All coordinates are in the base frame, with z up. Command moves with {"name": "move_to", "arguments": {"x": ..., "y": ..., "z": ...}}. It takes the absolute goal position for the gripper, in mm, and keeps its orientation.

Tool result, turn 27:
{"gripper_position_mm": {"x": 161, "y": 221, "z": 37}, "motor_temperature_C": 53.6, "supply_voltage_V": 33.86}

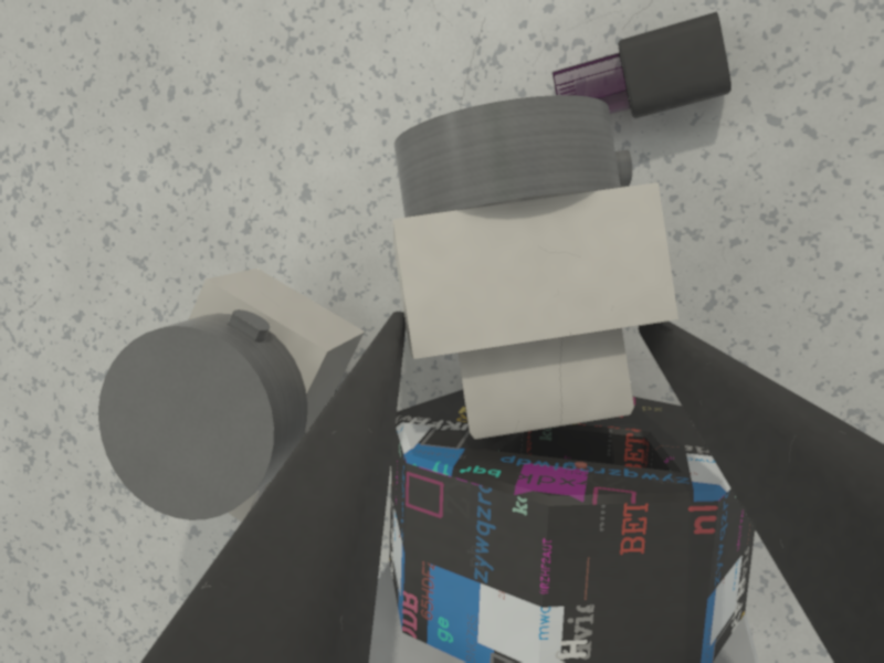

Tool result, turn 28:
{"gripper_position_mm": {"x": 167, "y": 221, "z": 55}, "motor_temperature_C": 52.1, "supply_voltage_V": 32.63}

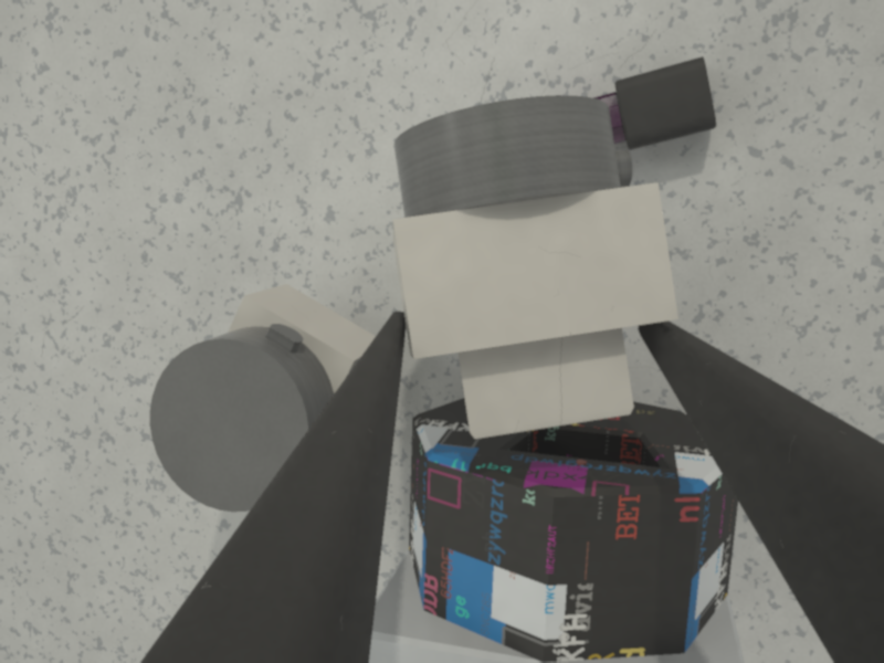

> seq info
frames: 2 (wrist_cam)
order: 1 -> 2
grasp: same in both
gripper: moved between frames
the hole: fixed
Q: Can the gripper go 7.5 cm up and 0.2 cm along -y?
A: {"name": "move_to", "arguments": {"x": 167, "y": 219, "z": 130}}
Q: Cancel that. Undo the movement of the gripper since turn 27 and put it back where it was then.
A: {"name": "move_to", "arguments": {"x": 161, "y": 221, "z": 37}}
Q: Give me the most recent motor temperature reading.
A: 52.1 C
